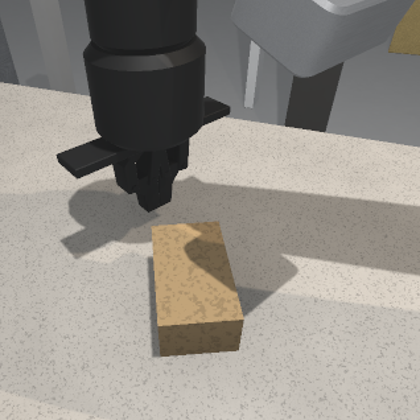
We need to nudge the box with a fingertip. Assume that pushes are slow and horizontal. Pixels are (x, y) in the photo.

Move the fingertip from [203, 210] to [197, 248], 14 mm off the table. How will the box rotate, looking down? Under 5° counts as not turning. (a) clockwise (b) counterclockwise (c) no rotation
c

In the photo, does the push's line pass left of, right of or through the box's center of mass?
Through it

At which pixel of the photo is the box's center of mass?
[191, 283]
